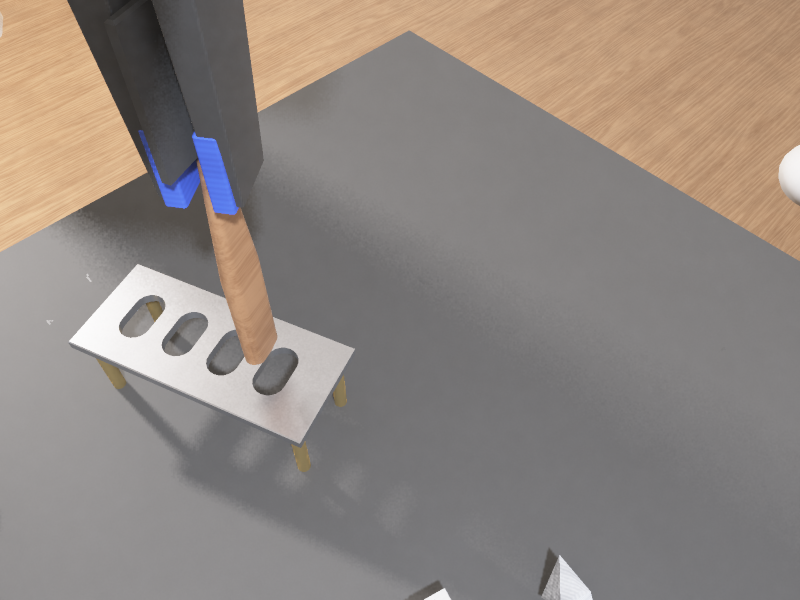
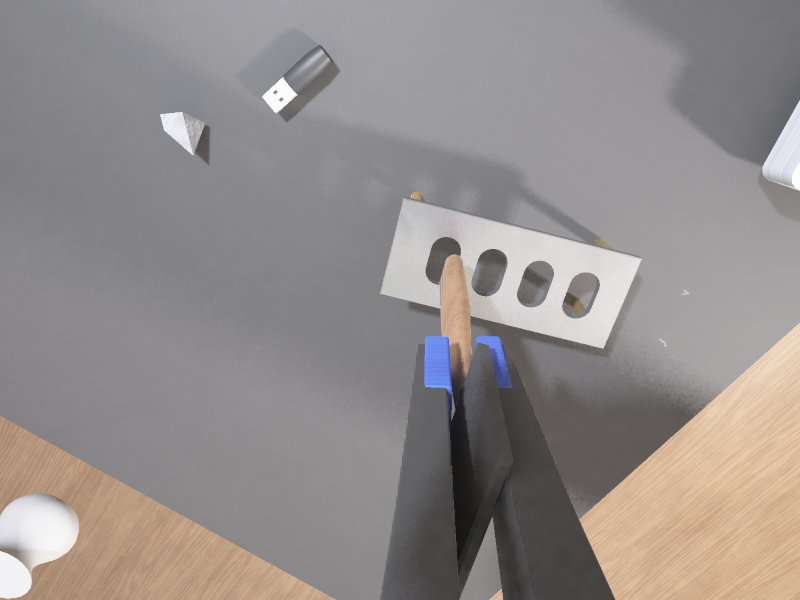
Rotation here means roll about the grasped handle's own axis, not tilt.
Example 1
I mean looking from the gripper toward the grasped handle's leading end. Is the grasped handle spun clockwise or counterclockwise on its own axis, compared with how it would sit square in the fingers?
Clockwise

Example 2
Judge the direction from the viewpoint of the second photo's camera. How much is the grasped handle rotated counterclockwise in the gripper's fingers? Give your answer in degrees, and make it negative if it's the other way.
-15

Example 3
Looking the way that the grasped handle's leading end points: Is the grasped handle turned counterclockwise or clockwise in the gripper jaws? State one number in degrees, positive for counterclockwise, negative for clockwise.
-15

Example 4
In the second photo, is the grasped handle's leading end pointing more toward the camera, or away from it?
Away
